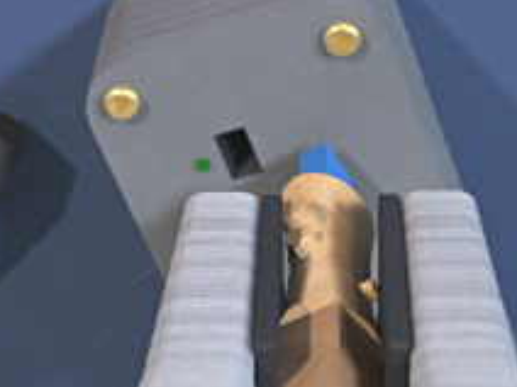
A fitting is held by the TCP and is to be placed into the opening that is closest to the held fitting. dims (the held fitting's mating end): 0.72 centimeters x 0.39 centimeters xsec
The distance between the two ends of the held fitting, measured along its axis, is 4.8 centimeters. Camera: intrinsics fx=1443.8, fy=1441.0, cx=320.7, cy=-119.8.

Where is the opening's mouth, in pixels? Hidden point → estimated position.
(238, 153)
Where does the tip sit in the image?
(325, 166)
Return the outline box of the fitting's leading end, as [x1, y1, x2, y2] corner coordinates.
[299, 140, 351, 191]
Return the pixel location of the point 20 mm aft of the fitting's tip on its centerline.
(329, 266)
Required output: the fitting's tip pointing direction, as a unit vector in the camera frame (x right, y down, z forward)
[-0.02, -0.42, 0.91]
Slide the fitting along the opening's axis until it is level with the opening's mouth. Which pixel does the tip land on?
(325, 157)
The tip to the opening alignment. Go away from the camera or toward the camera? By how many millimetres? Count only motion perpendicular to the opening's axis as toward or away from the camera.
0.2 mm toward
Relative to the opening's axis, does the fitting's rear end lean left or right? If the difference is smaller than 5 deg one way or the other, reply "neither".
neither
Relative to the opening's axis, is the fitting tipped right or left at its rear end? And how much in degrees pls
0.6 deg right
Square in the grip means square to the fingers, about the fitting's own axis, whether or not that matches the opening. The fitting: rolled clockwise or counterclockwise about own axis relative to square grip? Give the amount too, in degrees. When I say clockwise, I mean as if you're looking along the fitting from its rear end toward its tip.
27.5 deg counterclockwise
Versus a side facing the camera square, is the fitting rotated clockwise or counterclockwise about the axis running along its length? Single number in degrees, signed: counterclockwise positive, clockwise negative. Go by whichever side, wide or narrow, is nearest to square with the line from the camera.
26.3
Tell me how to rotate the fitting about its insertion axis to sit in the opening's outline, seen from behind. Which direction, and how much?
Clockwise, 9.8 degrees
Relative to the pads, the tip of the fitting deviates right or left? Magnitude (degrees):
1.1 deg left
